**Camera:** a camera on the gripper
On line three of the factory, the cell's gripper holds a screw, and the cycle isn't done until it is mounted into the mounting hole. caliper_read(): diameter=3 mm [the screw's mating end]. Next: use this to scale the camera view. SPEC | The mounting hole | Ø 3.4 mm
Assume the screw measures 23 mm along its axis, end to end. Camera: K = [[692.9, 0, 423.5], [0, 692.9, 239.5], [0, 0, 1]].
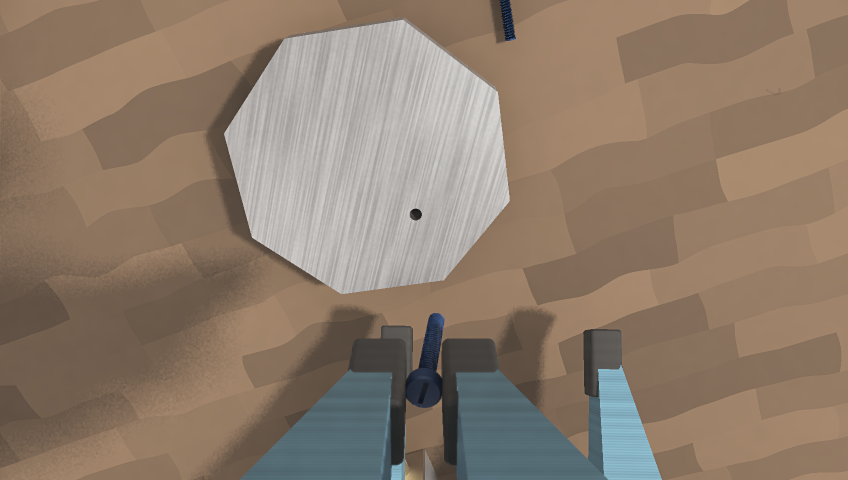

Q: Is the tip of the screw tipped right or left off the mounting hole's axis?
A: right
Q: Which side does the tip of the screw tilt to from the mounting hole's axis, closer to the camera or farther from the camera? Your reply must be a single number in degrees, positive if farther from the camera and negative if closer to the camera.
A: 1
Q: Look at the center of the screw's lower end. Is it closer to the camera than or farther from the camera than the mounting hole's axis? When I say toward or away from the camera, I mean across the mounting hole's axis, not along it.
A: closer
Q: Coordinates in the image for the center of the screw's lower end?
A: (436, 319)
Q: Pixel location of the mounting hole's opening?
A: (415, 214)
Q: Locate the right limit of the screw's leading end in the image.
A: (444, 319)
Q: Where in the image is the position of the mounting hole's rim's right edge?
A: (421, 214)
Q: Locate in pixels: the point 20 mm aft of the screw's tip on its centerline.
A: (425, 381)
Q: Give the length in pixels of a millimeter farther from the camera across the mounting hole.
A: 3.5
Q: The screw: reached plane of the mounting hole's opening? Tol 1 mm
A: no
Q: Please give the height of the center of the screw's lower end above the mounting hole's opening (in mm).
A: 63.4 mm
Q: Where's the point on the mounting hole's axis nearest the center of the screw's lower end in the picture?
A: (411, 337)
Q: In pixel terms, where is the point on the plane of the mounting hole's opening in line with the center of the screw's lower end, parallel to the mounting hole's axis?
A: (432, 200)
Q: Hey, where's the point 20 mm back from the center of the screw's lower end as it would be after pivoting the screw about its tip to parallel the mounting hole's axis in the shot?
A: (438, 383)
